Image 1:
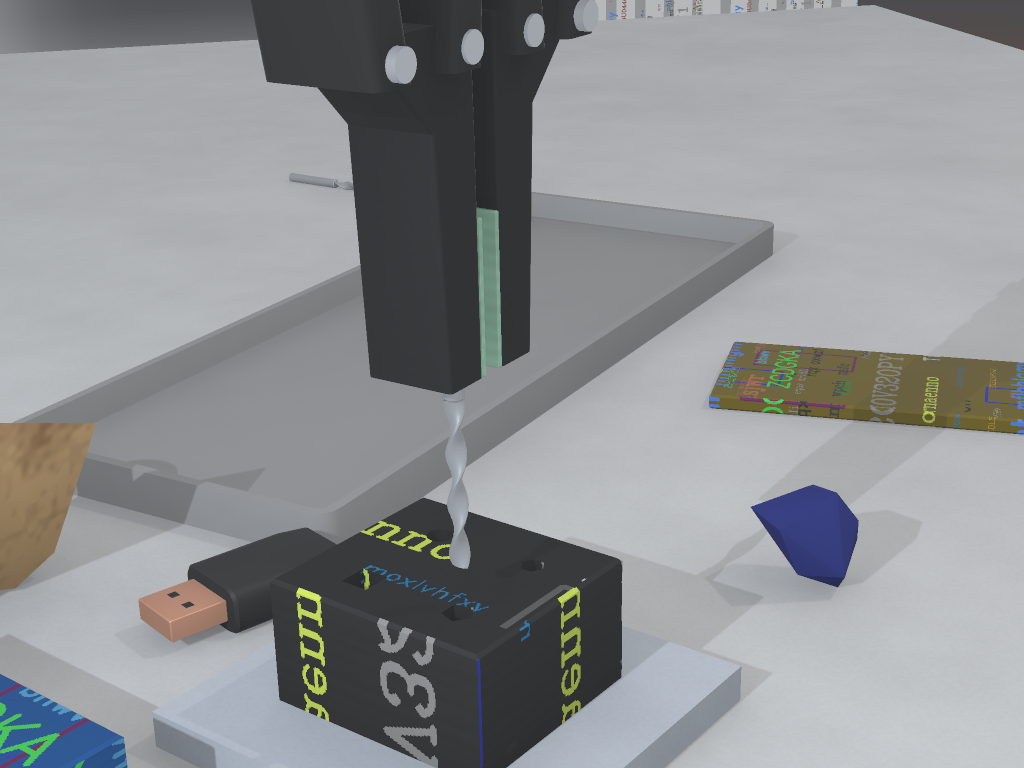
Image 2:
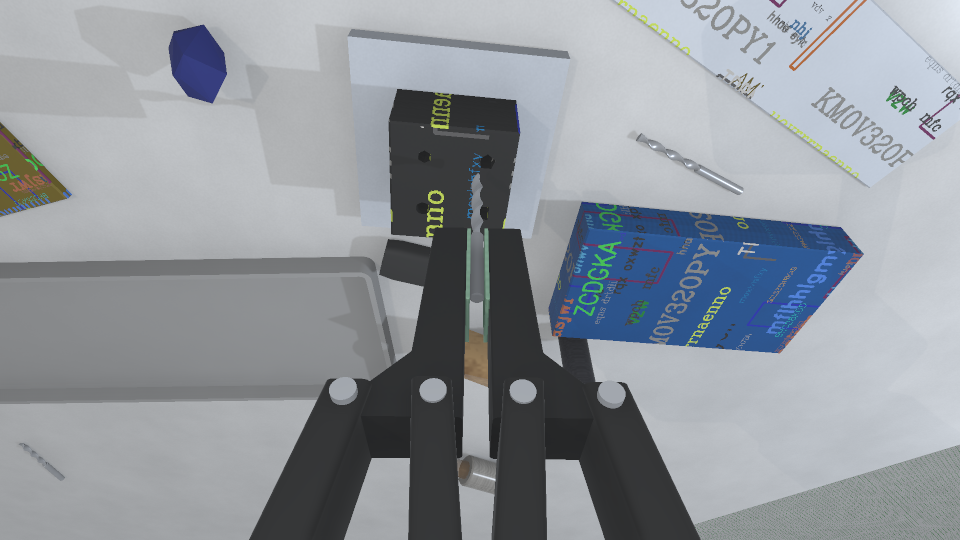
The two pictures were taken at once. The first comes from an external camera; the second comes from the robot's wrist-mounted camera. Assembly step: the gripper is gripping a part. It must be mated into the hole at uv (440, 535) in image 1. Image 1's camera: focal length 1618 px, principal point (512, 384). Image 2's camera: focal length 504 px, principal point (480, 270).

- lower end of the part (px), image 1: (460, 565)
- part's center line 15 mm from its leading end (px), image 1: (456, 476)
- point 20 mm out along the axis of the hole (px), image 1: (435, 426)
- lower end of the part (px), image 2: (477, 177)
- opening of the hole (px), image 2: (422, 208)
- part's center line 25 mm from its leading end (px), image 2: (477, 229)
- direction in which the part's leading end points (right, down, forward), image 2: [0.00, -0.68, 0.73]
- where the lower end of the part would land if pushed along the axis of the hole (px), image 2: (477, 166)
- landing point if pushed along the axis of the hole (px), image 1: (461, 602)
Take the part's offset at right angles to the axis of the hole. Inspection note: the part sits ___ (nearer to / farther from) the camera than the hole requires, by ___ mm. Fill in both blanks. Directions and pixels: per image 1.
Nearer to, 23.9 mm
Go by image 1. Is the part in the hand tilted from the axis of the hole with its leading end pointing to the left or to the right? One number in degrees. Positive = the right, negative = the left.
0
